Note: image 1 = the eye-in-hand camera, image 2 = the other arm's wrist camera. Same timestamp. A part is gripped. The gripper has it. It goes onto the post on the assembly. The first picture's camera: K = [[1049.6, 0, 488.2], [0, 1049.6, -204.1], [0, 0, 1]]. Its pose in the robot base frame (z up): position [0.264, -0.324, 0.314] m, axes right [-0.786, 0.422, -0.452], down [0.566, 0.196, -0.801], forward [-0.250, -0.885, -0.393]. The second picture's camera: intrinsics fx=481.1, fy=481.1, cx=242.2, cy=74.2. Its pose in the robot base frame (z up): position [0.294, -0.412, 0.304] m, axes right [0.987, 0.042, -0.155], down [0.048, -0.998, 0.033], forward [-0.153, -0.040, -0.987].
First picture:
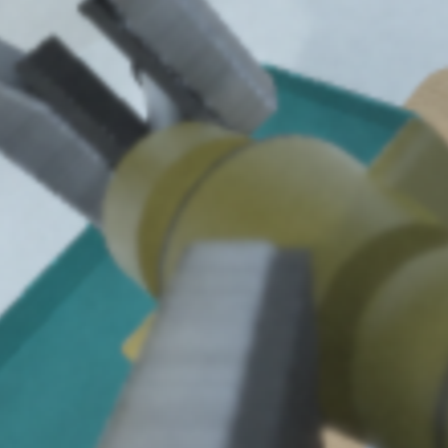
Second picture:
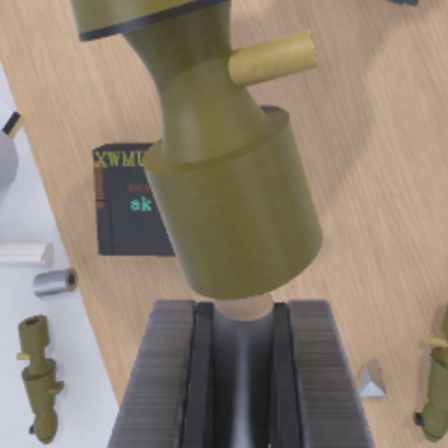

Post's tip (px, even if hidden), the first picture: (189, 173)
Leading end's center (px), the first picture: (184, 203)
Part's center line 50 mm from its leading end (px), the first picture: (369, 310)
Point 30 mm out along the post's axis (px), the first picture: (218, 306)
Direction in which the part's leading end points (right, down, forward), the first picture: [-0.52, 0.17, 0.84]
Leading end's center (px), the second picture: (252, 249)
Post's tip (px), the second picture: (243, 300)
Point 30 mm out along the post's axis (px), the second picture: (249, 71)
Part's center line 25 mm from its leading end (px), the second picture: (191, 60)
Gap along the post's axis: 7.6 mm
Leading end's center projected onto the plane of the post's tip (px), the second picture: (251, 305)
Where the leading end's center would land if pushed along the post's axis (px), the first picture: (178, 175)
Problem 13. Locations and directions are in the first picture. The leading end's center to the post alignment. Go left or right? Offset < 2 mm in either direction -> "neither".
neither
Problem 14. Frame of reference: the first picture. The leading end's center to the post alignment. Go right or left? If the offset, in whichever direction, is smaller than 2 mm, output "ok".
ok
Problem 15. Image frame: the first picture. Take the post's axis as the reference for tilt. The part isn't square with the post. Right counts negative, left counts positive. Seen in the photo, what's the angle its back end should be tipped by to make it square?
13°
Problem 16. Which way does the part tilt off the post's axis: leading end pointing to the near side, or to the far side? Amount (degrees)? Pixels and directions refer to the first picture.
Far side, 12°
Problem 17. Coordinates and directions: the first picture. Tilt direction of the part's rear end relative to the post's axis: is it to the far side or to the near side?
Near side
